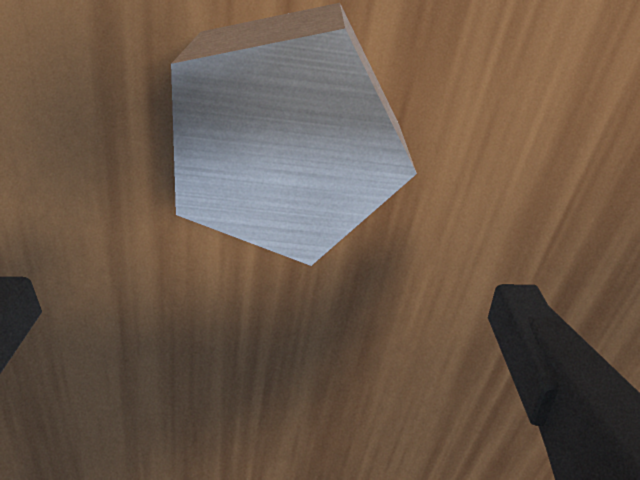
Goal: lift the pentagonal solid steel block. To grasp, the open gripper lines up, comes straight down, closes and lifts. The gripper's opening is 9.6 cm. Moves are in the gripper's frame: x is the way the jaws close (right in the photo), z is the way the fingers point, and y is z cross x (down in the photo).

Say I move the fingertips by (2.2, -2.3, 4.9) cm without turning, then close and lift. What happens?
It's held firmly, and lifts cleanly.

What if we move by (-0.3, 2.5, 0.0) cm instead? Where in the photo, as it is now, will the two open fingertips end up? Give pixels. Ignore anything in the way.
(54, 375) and (457, 381)

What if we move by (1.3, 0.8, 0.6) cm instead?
(114, 304) and (530, 311)
